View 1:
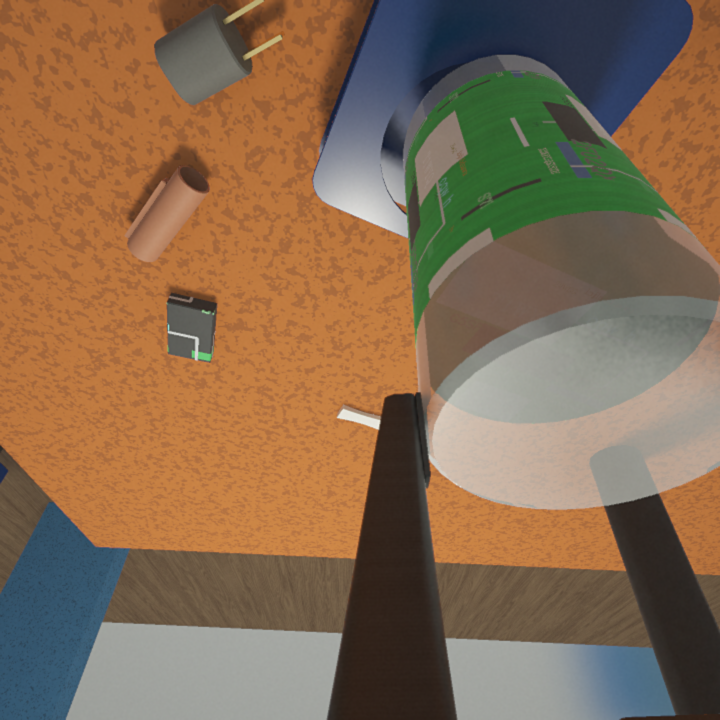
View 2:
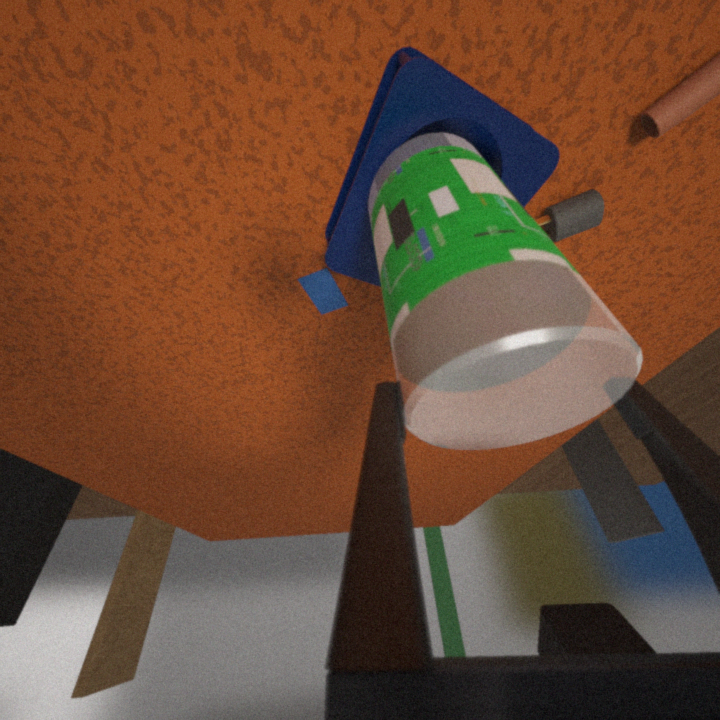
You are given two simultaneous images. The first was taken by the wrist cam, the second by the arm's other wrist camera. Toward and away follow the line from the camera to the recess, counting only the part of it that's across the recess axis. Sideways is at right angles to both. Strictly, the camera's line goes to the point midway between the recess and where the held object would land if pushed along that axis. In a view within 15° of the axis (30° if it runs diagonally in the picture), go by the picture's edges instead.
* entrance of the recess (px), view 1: [464, 157]
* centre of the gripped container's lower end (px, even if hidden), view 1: [487, 150]
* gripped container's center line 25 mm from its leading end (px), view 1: [497, 179]
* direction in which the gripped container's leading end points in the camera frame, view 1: [0.04, -0.72, 0.69]
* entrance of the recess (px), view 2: [440, 191]
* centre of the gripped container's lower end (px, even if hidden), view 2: [425, 200]
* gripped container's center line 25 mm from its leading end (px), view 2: [435, 222]
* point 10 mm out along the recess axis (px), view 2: [444, 199]
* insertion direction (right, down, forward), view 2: [-0.06, -0.78, 0.62]
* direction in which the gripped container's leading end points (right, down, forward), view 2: [-0.06, -0.78, 0.62]
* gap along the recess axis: 2.3 mm
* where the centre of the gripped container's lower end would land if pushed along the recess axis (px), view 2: [424, 198]
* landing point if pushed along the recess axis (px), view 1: [486, 147]
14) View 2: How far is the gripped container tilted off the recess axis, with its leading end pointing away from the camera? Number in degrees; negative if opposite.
0
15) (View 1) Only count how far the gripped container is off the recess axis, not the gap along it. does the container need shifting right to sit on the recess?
no
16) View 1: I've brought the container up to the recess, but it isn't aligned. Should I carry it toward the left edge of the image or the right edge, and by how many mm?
The left edge, 9.0 mm
